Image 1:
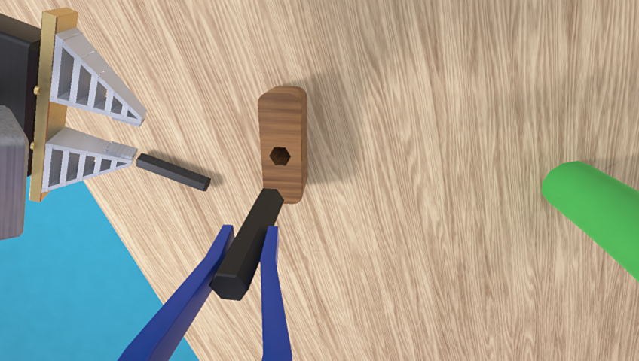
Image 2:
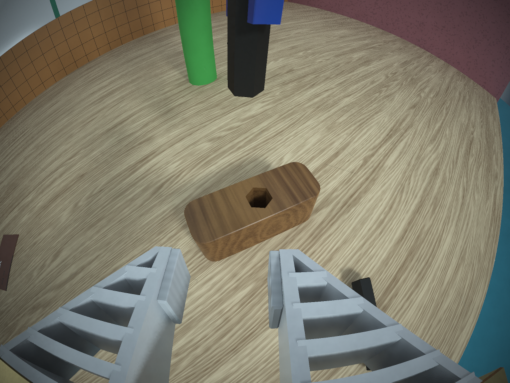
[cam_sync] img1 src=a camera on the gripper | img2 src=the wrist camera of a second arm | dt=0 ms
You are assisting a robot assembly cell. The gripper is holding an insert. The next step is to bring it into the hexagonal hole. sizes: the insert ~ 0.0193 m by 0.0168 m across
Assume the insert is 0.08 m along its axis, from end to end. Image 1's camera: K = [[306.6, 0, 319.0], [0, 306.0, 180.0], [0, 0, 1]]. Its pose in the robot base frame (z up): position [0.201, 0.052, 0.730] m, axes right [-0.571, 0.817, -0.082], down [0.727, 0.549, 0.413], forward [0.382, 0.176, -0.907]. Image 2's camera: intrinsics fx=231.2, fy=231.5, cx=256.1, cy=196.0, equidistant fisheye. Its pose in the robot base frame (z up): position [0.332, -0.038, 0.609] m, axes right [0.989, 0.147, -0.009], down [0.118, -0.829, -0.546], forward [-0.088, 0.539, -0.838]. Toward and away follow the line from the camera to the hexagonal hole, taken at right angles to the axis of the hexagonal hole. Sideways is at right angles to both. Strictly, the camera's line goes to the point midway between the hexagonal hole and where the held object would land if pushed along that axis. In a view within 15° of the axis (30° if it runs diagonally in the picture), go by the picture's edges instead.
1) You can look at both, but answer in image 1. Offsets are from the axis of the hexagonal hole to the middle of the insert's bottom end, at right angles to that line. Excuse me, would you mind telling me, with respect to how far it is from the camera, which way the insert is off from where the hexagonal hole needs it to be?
Too near the camera
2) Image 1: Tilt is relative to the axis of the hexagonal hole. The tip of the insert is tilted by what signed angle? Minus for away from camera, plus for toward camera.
+4.1°
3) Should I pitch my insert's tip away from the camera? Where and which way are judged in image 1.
Yes.
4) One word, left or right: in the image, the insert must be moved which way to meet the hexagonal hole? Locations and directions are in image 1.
left
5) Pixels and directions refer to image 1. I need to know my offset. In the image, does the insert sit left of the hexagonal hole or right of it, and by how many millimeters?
Right of it, 9.3 mm
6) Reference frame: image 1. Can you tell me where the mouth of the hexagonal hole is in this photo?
(280, 156)
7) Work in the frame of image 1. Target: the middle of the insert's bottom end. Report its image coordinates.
(270, 198)
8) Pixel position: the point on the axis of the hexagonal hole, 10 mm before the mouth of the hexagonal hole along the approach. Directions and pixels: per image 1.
(277, 160)
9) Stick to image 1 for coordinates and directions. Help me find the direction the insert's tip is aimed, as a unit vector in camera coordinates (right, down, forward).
[0.11, -0.47, 0.88]
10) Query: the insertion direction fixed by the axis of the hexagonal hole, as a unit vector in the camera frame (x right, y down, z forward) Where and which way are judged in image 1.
[0.08, -0.41, 0.91]
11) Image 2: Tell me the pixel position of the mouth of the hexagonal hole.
(259, 197)
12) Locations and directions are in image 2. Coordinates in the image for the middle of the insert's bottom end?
(245, 89)
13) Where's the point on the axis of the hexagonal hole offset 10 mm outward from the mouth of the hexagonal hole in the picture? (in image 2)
(259, 190)
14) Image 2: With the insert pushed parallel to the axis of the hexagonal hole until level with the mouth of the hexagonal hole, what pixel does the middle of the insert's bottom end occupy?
(250, 187)
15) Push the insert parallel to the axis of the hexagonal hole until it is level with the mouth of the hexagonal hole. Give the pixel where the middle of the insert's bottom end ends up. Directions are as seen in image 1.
(291, 154)
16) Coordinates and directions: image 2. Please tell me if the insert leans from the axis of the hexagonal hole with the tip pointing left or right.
left
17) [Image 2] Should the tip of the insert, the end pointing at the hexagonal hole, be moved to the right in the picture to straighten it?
Yes
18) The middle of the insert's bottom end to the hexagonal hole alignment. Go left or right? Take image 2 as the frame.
right
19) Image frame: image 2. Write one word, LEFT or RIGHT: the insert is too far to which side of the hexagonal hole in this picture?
LEFT
